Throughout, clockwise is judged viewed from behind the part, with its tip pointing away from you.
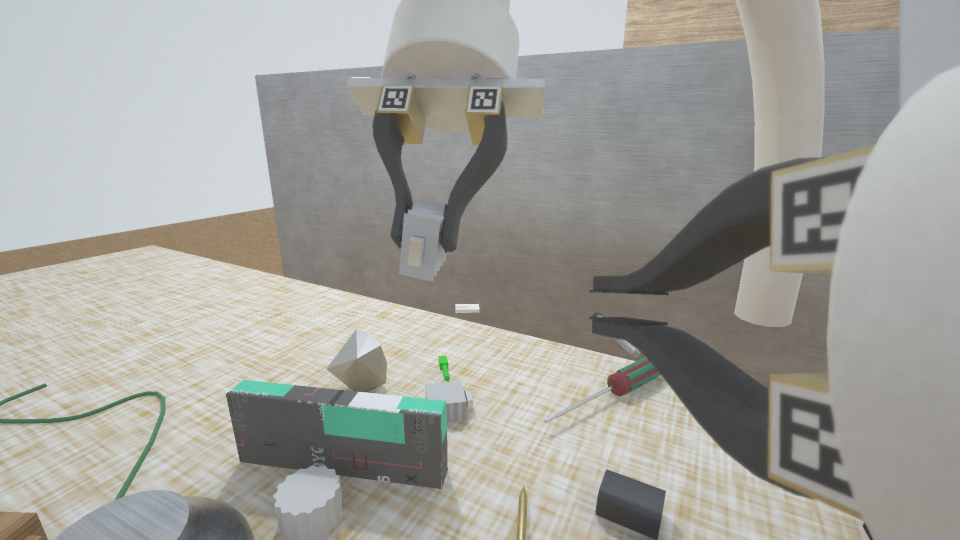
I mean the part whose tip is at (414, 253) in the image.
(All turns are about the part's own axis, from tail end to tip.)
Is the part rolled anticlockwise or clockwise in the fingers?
anticlockwise
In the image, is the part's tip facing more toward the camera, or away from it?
toward
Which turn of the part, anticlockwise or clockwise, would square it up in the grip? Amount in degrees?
8.8° clockwise
